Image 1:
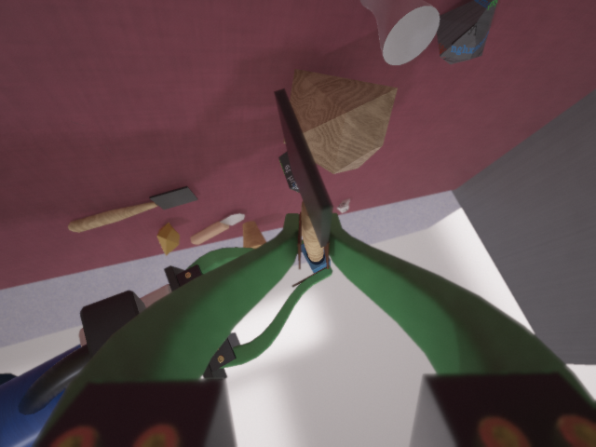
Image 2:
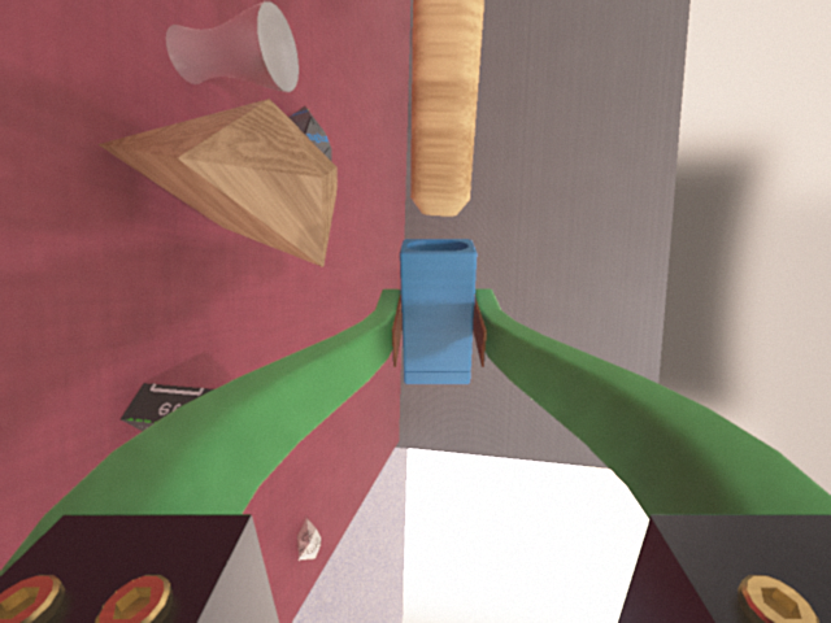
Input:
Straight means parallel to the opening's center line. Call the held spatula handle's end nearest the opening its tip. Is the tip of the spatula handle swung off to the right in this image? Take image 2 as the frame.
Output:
No.
